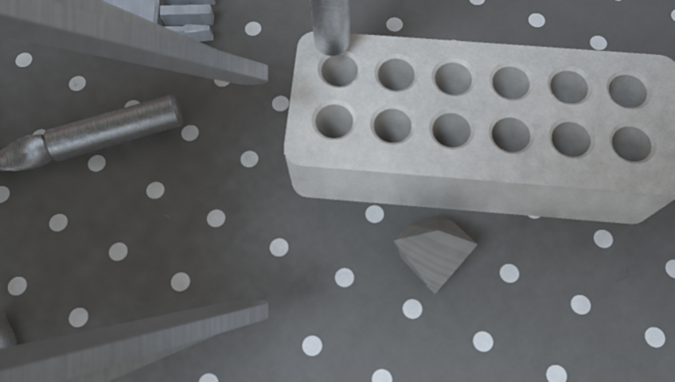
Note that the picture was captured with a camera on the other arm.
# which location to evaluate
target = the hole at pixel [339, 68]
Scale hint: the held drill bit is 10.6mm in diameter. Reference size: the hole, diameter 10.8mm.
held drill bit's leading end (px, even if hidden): [331, 41]
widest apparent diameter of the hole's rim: 37 px
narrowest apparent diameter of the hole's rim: 32 px
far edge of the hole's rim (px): [338, 52]
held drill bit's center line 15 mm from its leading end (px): [330, 13]
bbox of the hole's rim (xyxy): [321, 52, 357, 84]
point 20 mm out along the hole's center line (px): [338, 28]
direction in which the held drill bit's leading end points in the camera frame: [0.01, 0.29, 0.96]
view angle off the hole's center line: 31°
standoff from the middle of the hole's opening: 2.3 mm
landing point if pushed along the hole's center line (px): [332, 46]
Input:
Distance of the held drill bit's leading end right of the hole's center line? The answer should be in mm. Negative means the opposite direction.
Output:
-1.9
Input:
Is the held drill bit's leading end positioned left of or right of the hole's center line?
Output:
left
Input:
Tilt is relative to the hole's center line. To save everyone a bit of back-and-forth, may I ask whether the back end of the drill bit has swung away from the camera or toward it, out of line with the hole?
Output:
Toward
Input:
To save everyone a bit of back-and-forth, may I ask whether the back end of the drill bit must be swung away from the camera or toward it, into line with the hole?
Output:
Away
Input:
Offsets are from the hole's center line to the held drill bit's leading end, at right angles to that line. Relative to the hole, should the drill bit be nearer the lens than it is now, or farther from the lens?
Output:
Nearer
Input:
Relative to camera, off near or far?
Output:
Far
